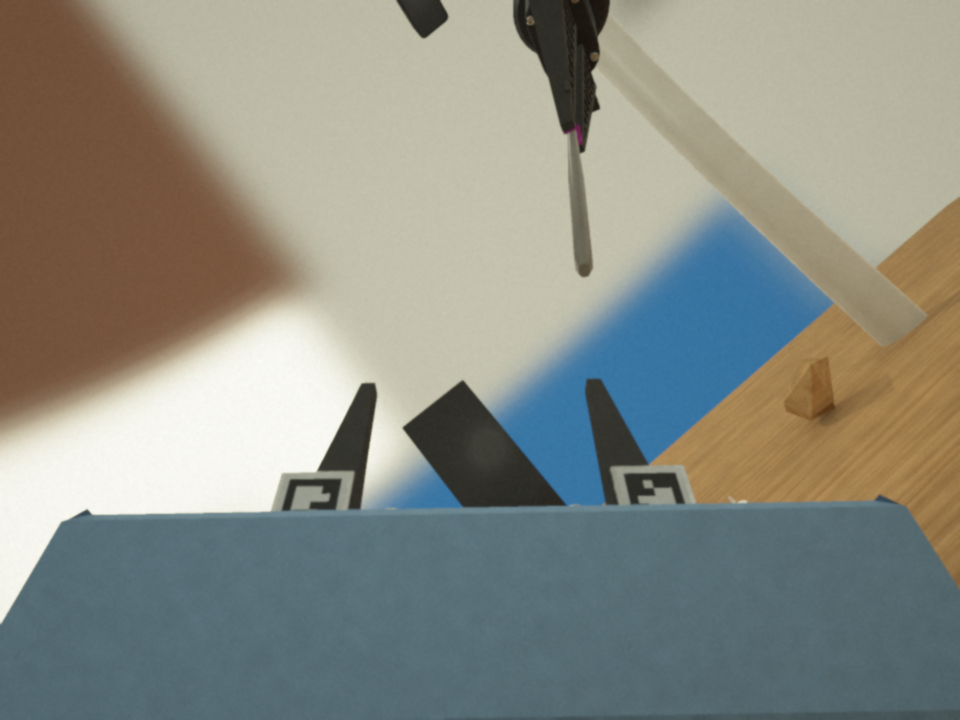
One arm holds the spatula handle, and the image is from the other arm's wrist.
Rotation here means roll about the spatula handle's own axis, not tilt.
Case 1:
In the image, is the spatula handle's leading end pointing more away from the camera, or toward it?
Toward
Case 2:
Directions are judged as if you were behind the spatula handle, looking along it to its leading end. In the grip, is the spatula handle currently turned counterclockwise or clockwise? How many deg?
15° counterclockwise
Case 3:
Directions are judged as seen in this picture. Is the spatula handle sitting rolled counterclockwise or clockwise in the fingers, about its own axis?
Clockwise
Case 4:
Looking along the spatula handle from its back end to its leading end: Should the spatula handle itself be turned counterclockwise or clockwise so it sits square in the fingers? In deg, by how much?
15° clockwise
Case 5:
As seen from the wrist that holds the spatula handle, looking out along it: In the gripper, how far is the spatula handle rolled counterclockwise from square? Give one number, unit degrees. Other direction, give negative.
15
